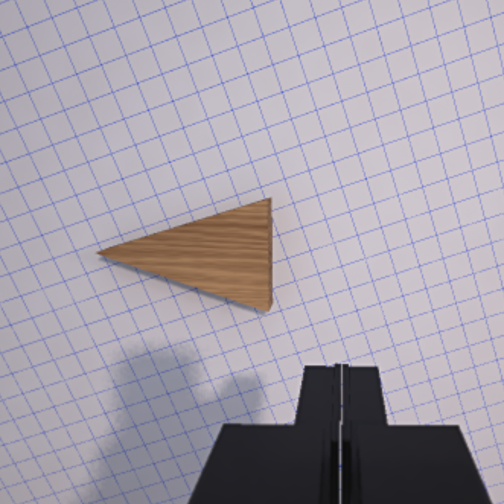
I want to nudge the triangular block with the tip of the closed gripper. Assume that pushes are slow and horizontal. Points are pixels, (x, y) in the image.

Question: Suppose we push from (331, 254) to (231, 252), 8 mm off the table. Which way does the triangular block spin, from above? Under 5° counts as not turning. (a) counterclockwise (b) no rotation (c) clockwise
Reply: b
